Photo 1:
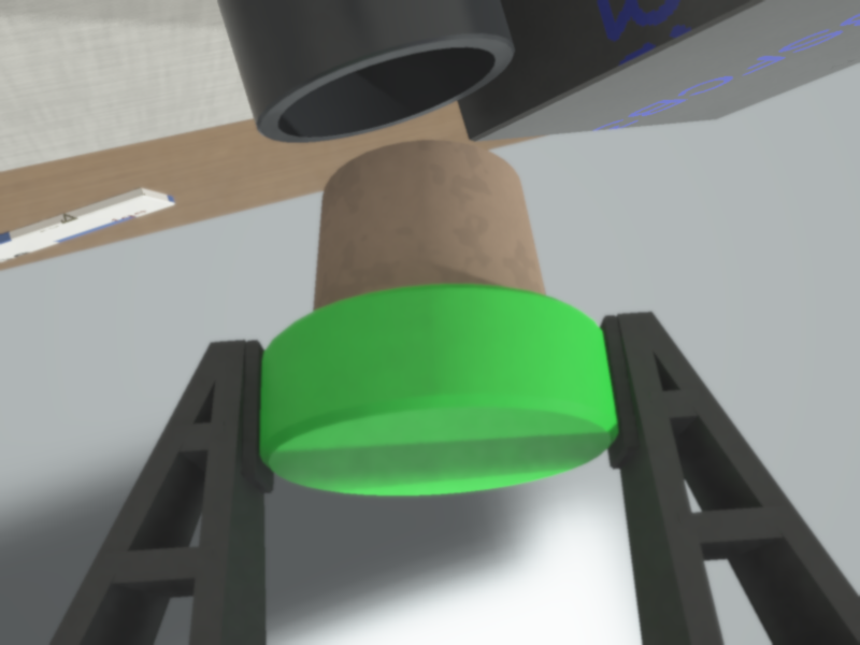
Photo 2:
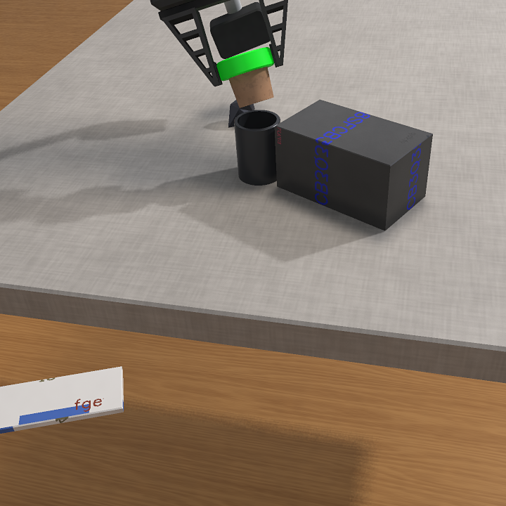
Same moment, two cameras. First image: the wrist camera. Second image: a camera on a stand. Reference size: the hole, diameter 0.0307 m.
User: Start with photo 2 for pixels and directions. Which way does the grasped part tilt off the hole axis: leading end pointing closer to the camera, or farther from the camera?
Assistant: Closer
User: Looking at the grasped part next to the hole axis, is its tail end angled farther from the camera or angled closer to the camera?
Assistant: Farther
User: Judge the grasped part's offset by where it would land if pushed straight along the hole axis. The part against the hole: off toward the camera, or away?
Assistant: toward the camera
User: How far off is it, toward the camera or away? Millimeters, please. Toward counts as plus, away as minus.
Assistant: +1.0 mm
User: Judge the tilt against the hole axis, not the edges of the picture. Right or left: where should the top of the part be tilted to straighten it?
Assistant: right
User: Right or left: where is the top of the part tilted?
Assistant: left
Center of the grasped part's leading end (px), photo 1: [422, 201]
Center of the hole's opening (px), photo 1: [387, 96]
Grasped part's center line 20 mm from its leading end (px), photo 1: [431, 335]
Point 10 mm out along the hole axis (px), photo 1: [409, 167]
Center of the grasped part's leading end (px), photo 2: [256, 102]
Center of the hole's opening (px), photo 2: [257, 119]
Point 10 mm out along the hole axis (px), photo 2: [256, 108]
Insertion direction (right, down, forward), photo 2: [0.06, 0.79, 0.61]
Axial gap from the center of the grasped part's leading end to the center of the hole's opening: 14.8 mm
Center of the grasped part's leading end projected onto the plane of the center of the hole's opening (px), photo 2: [257, 120]
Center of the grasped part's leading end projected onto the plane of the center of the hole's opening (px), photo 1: [390, 97]
